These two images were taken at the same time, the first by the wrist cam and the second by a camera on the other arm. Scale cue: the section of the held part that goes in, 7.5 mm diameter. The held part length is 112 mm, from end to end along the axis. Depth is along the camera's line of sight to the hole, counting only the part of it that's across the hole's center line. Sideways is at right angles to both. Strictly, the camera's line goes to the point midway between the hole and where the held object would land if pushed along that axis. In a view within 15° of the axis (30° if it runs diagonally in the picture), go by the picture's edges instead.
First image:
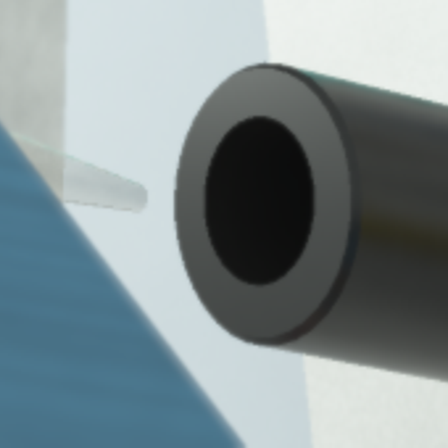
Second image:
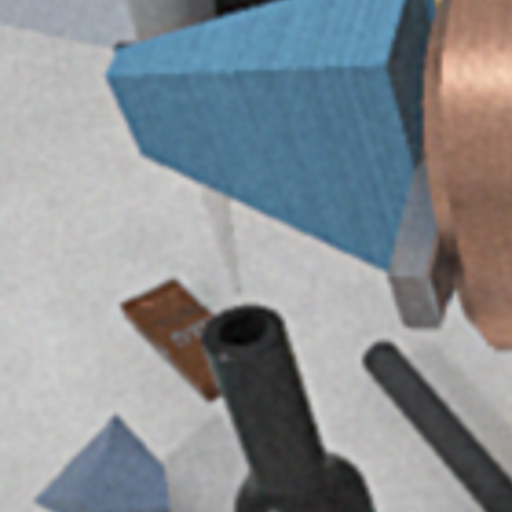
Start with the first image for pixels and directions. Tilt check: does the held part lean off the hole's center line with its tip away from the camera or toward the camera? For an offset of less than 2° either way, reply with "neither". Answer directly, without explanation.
Away
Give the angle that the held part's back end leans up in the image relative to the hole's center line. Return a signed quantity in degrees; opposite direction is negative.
2
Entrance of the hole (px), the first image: (257, 199)
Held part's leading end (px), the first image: (137, 198)
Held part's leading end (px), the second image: (236, 294)
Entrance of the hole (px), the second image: (242, 330)
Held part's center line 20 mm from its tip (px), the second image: (213, 188)
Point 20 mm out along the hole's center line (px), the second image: (210, 238)
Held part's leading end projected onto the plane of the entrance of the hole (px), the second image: (249, 331)
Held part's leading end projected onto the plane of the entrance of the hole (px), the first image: (261, 224)
